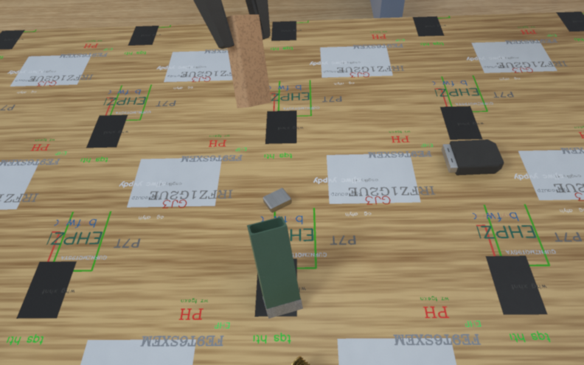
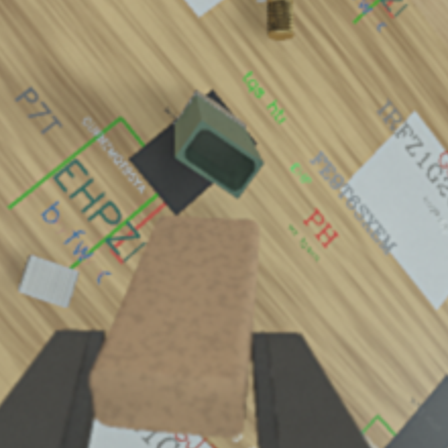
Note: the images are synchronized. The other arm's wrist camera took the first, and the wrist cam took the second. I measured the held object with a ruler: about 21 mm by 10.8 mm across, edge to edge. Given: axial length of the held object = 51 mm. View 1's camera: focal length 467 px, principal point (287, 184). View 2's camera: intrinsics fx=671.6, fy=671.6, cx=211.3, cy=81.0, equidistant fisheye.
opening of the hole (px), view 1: (266, 225)
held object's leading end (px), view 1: (254, 105)
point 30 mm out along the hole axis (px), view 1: (258, 185)
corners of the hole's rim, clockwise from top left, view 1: (248, 225), (280, 217), (284, 225), (251, 234)
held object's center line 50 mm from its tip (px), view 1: (241, 18)
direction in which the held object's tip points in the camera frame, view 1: [0.14, 0.96, 0.24]
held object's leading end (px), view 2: (207, 241)
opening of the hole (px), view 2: (220, 160)
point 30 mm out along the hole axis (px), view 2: (227, 185)
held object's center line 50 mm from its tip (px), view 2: (168, 401)
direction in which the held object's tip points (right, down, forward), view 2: [0.10, -0.22, 0.97]
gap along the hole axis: 80.3 mm
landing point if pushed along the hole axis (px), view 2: (195, 153)
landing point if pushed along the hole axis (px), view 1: (277, 220)
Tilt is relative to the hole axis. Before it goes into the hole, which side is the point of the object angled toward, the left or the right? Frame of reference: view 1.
It's angled toward the left.
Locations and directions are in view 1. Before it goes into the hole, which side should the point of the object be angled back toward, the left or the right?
It should be angled back toward the right.
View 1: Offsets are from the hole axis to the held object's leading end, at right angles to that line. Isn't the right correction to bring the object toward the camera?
Yes
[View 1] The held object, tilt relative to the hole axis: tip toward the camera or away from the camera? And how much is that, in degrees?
toward, 11°
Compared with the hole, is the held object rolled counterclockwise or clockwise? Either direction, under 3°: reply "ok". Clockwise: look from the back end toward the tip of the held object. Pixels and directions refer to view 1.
counterclockwise
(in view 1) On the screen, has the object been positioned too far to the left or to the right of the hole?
It has been positioned too far to the right.
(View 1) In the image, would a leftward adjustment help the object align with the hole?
Yes
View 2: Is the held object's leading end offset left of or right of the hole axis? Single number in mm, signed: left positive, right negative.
7.9
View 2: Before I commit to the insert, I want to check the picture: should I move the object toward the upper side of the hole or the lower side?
Move it toward the lower side in the picture.
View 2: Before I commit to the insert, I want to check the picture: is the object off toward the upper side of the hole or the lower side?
It's off toward the upper side in the picture.
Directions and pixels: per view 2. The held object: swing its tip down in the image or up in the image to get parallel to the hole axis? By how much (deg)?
down, 6°
